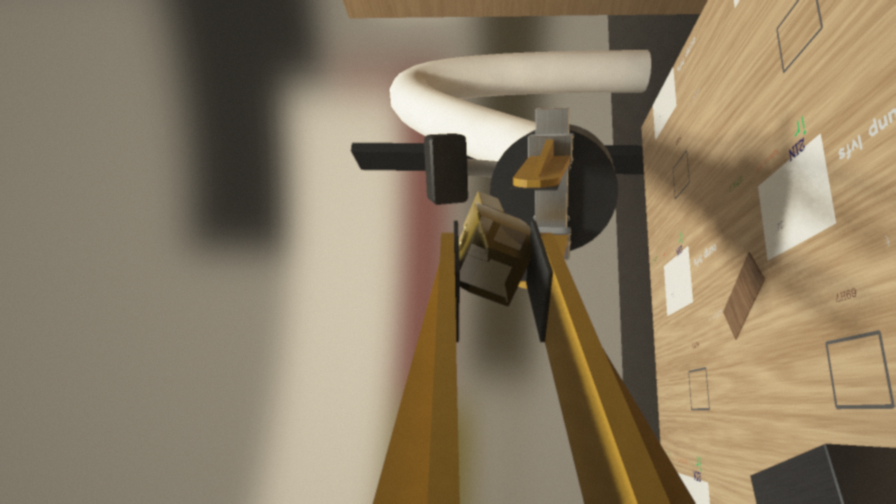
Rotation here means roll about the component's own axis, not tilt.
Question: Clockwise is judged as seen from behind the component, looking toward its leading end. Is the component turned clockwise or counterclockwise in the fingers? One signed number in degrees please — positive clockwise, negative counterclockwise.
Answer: +21.7
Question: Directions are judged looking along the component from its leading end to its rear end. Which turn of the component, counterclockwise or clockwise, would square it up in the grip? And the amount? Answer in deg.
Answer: 21.7° clockwise
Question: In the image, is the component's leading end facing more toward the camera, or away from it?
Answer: away
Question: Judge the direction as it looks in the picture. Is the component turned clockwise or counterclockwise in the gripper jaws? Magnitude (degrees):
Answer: 21.7° clockwise
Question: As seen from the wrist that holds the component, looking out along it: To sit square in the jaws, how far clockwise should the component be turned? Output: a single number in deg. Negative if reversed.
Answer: -21.7
